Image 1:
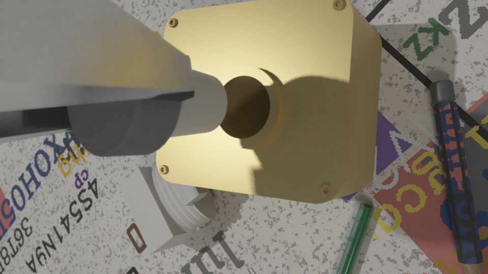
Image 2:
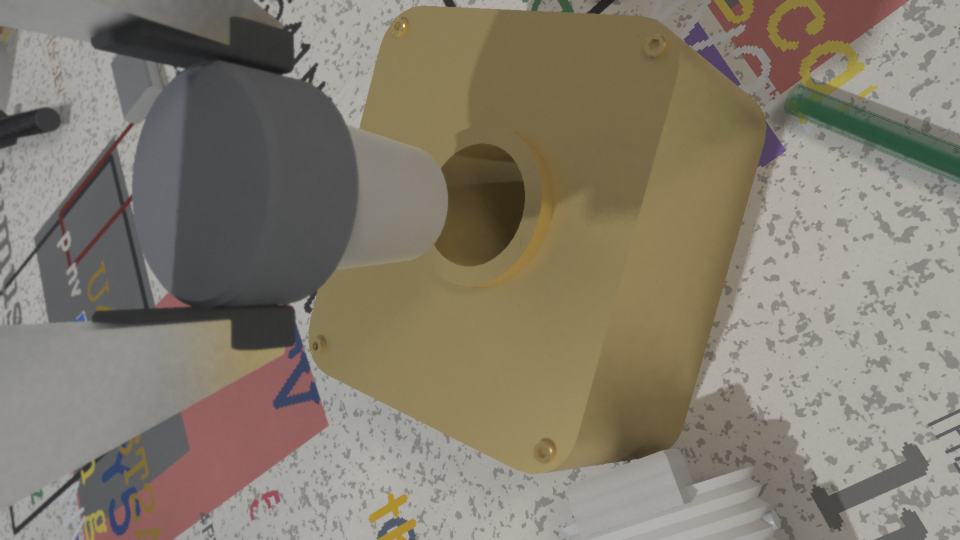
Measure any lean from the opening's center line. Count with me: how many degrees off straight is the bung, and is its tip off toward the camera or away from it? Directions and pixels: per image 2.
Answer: 2 degrees, away from the camera.
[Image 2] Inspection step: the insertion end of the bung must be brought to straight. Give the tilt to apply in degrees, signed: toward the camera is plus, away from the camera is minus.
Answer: 2°
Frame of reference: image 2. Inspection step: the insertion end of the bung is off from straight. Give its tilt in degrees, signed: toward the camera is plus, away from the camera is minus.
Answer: -2°
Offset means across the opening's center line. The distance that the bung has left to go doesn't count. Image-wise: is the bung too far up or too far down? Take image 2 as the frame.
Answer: Too far down
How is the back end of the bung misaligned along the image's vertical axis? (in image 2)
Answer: Tilted down
